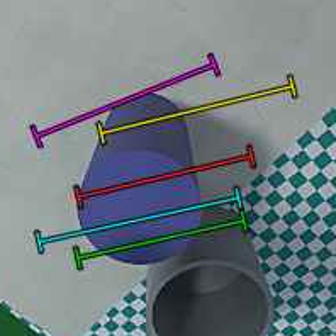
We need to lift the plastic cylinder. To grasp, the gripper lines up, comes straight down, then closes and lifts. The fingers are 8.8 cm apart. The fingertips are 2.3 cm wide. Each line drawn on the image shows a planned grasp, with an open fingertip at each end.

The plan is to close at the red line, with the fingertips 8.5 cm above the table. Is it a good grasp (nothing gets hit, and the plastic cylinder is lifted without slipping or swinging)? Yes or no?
Yes
